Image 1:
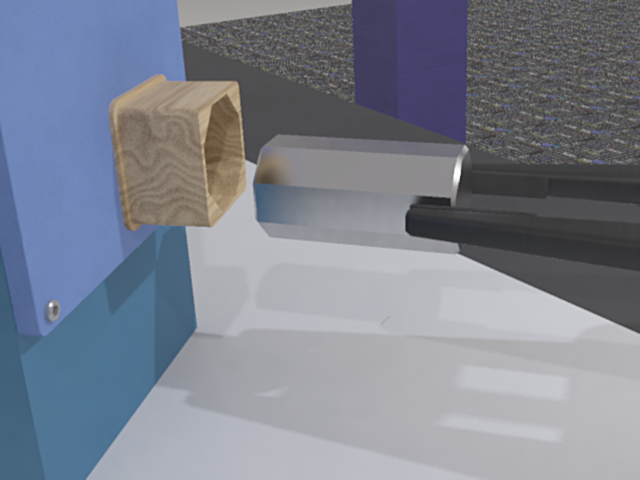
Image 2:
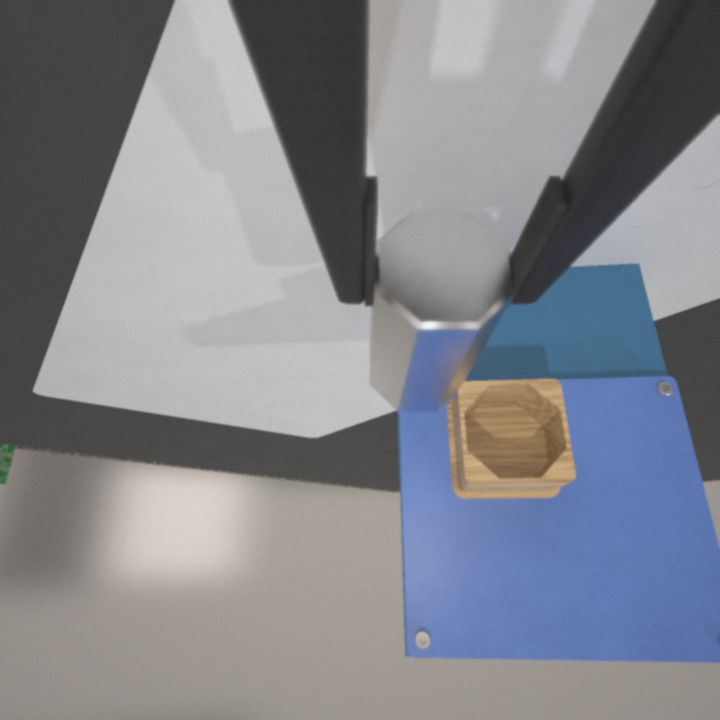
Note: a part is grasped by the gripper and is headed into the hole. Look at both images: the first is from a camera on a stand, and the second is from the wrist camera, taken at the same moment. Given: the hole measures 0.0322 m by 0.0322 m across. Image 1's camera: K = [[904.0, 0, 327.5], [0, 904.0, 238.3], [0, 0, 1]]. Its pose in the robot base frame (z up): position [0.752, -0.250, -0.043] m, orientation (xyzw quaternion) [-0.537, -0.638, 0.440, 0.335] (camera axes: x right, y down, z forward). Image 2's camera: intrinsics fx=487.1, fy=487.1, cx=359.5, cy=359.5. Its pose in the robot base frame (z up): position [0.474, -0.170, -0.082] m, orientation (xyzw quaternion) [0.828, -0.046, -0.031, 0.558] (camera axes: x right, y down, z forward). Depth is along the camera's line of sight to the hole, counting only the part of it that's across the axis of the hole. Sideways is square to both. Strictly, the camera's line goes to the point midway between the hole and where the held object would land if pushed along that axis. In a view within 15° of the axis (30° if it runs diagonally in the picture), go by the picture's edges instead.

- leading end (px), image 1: (270, 185)
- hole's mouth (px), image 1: (224, 152)
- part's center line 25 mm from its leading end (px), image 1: (341, 191)
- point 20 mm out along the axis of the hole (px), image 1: (289, 154)
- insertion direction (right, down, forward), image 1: [-0.97, -0.05, 0.22]
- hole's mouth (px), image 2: (514, 429)
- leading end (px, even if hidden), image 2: (414, 368)
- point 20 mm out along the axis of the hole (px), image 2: (527, 413)
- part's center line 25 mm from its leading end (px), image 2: (423, 338)
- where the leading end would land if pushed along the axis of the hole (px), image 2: (414, 371)
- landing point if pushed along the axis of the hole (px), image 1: (261, 185)

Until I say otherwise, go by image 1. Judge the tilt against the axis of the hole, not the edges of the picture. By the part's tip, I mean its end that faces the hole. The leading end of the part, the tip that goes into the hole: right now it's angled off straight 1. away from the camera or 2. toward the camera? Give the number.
1

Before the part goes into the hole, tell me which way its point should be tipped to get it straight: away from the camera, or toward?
Toward

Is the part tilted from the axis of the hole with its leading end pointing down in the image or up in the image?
up

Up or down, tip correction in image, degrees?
Down 2.0°

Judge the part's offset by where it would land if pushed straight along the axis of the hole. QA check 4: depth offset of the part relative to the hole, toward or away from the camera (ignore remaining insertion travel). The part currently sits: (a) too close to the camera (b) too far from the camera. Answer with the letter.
b

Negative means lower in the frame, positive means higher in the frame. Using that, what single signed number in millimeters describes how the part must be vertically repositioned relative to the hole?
+10.0 mm
